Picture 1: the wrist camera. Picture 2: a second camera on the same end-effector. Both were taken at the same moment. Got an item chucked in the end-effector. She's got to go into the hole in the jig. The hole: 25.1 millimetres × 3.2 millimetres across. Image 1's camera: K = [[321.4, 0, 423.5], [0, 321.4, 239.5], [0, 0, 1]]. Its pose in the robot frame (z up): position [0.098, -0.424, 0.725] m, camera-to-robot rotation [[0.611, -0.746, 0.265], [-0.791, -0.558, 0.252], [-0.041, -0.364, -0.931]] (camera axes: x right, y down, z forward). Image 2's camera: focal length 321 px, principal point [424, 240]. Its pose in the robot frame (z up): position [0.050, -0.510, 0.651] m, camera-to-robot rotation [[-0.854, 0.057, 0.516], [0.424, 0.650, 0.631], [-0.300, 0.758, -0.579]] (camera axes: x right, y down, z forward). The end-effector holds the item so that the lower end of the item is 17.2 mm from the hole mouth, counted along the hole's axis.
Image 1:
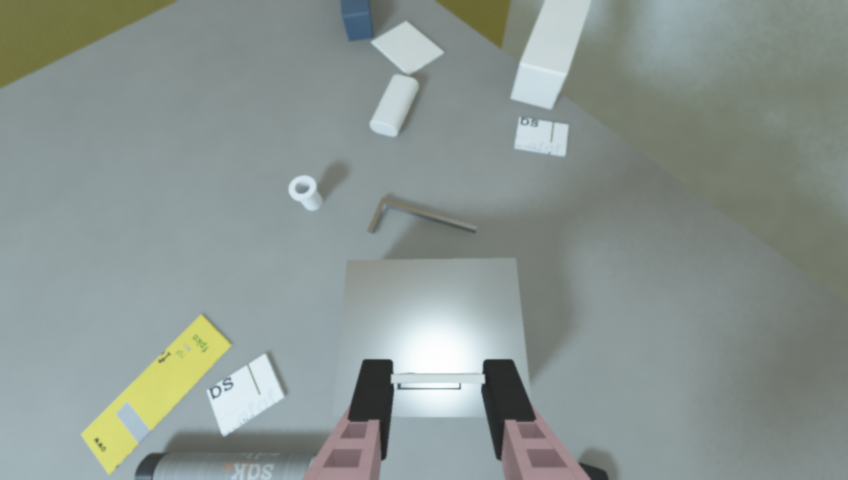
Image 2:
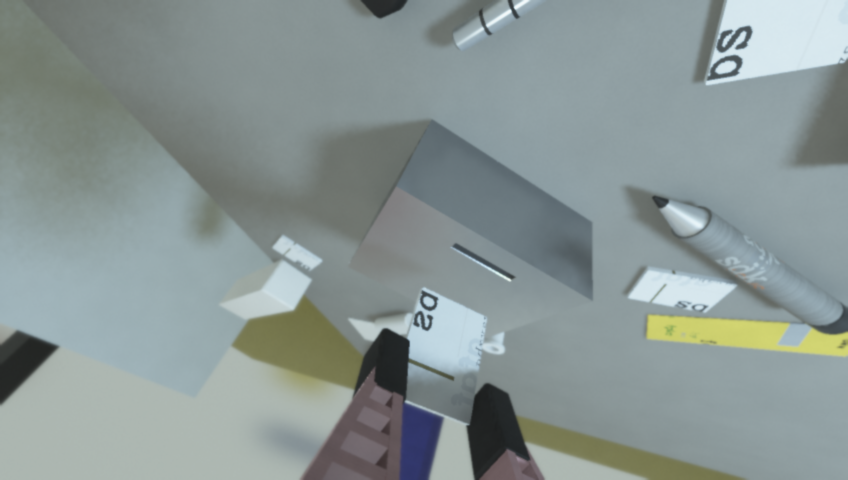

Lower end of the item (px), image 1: [441, 375]
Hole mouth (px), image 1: [429, 385]
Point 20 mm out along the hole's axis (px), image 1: [427, 388]
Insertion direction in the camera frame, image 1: [0.04, 0.36, 0.93]
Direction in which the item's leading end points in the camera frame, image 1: [0.09, 0.36, 0.93]
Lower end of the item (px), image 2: [454, 303]
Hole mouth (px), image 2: [484, 262]
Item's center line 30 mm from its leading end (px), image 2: [431, 402]
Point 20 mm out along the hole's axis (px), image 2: [471, 314]
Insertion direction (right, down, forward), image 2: [0.30, -0.76, 0.58]
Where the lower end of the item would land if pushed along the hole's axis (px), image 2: [466, 260]
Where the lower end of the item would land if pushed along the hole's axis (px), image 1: [441, 374]
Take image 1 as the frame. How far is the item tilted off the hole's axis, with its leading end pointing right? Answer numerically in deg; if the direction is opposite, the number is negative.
2.7
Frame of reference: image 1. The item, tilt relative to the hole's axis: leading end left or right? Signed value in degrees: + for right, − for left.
2.7
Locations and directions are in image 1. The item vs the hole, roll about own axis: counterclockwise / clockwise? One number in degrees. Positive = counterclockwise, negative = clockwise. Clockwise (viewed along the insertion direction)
0.0
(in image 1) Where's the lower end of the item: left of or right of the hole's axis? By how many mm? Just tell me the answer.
Right, 4.9 mm
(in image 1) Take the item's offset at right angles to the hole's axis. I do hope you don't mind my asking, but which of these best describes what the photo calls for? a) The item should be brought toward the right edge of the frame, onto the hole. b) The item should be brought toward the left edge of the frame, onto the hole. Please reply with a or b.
b
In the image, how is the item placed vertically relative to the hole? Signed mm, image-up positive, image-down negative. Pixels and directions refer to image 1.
+4.0 mm
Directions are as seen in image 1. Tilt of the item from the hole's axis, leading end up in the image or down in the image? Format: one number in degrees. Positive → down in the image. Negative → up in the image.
0.0
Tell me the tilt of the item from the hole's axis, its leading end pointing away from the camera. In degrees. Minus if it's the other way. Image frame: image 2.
-1.2
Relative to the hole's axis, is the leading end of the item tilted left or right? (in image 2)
Left
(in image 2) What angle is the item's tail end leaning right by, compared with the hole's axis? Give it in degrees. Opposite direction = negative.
2.5
